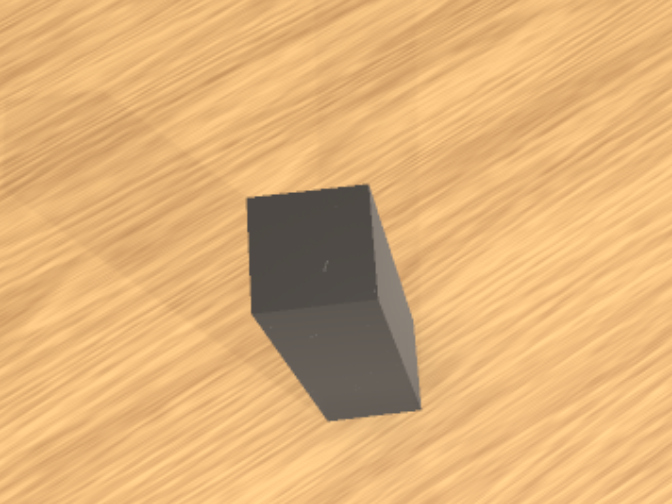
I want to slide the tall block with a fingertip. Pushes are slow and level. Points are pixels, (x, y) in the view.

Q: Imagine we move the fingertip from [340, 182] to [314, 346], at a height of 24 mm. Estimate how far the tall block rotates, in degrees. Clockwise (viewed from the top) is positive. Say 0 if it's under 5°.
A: -35
